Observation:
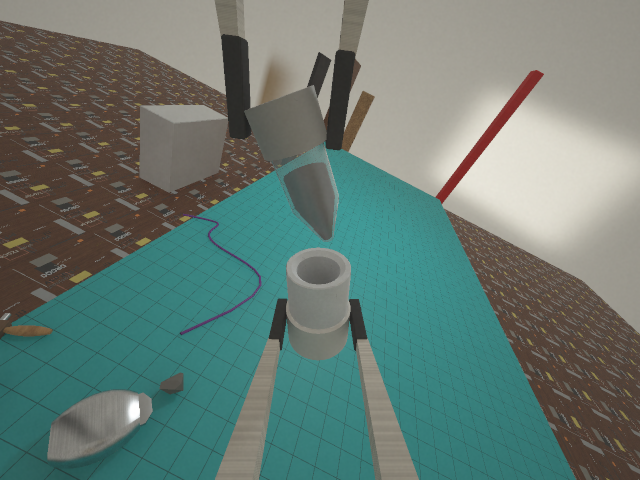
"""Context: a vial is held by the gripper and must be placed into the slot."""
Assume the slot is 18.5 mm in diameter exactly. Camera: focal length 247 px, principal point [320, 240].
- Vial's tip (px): [327, 238]
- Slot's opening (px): [318, 265]
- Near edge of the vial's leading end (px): [327, 241]
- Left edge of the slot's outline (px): [296, 265]
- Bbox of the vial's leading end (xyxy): [322, 235, 333, 242]
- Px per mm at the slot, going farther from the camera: 1.5
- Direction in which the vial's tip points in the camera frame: [0.30, 0.80, 0.52]

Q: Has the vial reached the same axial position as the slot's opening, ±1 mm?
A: No
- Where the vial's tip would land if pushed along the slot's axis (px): [327, 263]
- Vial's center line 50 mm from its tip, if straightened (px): [332, 91]

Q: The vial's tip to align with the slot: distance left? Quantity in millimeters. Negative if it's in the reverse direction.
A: 3.6

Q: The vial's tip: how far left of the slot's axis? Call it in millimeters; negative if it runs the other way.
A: -3.6

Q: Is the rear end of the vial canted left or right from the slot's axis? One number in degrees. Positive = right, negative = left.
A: -18

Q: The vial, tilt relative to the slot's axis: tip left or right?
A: Right

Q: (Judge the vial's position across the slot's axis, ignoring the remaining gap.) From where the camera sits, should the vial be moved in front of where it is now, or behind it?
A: in front

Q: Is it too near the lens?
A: No

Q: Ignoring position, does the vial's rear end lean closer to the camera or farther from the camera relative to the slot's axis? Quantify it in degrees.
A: 0°
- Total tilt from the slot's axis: 18°
